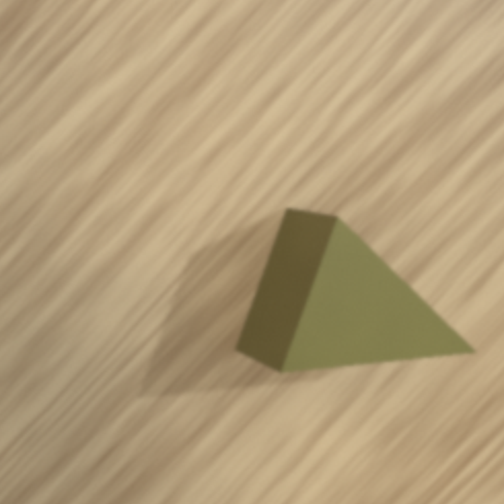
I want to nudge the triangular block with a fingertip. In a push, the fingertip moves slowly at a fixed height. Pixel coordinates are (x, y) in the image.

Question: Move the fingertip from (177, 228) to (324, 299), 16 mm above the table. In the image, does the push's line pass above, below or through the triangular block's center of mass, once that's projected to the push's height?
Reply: Through it

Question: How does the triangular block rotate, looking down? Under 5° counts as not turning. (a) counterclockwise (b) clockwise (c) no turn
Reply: c
